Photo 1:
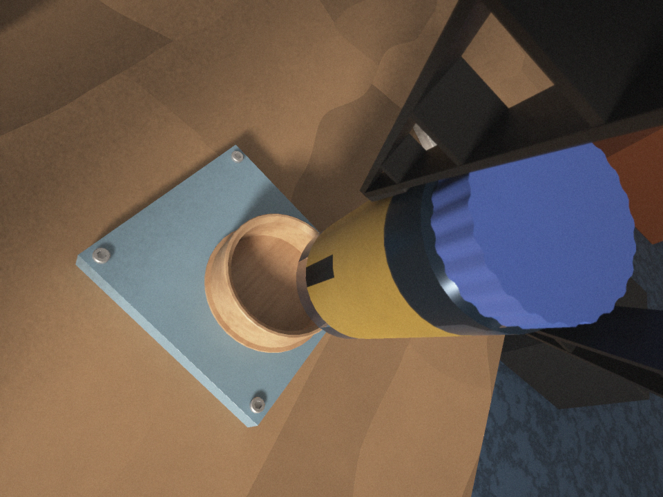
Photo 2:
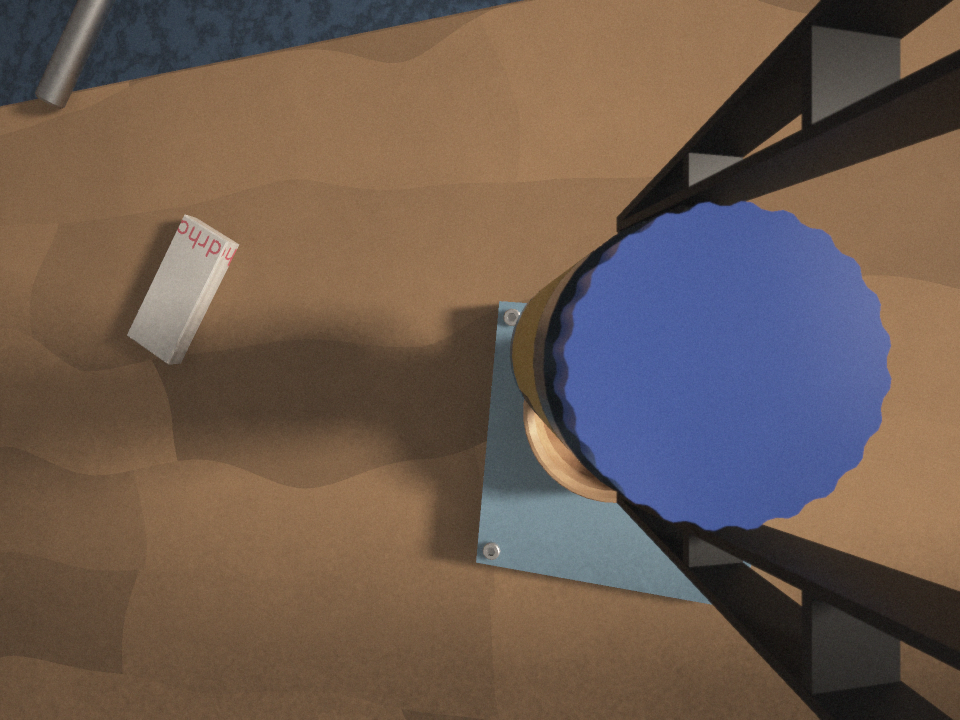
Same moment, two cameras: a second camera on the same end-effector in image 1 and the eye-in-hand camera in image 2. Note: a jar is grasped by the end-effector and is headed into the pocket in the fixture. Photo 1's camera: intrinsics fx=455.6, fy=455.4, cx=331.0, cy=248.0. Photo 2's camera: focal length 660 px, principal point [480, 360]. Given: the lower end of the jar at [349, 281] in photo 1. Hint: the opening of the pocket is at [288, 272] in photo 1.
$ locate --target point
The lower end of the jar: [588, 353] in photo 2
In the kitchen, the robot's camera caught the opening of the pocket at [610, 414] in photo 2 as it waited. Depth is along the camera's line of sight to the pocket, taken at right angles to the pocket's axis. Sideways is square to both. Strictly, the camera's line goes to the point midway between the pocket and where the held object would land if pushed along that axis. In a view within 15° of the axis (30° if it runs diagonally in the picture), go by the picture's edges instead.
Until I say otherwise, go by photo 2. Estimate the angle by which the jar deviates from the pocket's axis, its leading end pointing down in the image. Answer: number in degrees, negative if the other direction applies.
-1
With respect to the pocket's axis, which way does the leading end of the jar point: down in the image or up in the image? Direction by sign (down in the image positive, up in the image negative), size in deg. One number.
-1
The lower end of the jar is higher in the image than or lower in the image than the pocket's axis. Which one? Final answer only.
Higher
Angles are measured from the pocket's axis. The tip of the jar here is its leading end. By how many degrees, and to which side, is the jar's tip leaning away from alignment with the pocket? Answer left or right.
16 degrees, left
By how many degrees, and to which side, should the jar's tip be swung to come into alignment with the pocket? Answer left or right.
16 degrees, right
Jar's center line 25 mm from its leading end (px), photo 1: [377, 272]
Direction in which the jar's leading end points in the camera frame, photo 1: [-0.37, 0.19, 0.91]
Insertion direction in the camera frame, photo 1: [-0.52, 0.37, 0.77]
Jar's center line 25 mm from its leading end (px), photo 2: [606, 354]
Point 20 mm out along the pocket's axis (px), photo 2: [605, 420]
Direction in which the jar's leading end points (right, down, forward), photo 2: [-0.01, -0.03, 1.00]
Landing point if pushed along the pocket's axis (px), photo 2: [594, 353]
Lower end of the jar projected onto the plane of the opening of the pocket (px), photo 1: [327, 293]
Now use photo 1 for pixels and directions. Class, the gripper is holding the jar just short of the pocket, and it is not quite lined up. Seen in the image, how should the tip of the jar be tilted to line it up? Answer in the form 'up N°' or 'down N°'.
down 4°
